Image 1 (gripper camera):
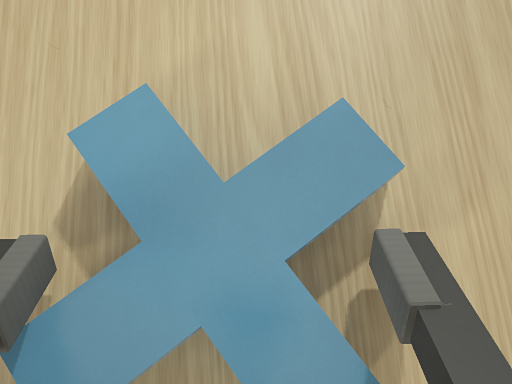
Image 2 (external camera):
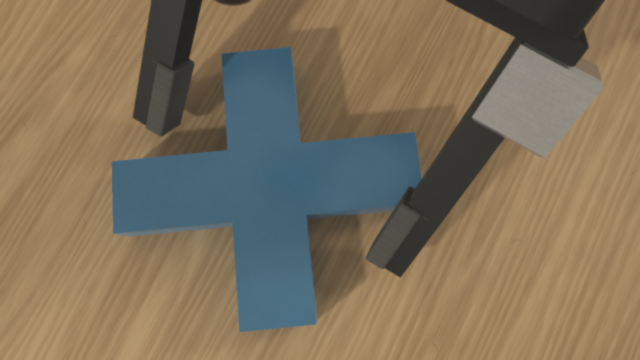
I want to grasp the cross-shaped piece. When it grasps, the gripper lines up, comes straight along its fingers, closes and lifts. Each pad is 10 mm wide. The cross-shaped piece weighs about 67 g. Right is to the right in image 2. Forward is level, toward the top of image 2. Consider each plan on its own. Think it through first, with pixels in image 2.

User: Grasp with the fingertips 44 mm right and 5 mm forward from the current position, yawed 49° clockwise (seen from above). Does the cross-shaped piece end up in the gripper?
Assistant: Open fingertips: (365, 67) and (412, 293)
Their height above the table: 9 mm
Way in: clear.
The fingers overlap it by 13 mm from their tips.
Width at the pads: 26 mm
Once gripped, the pads press on it head-on.
Weight: about 67 g
Center of mass: (268, 185)
The pads can hold that.
Answer: Yes

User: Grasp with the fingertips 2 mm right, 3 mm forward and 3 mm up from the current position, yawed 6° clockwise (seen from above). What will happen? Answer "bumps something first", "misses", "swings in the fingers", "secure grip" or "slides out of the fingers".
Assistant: Open fingertips: (182, 111) and (369, 250)
Their height above the table: 11 mm
Way in: clear.
The fingers overlap it by 11 mm from their tips.
They meet a corner or a slope.
That's too steep for friction to hold.
Answer: slides out of the fingers
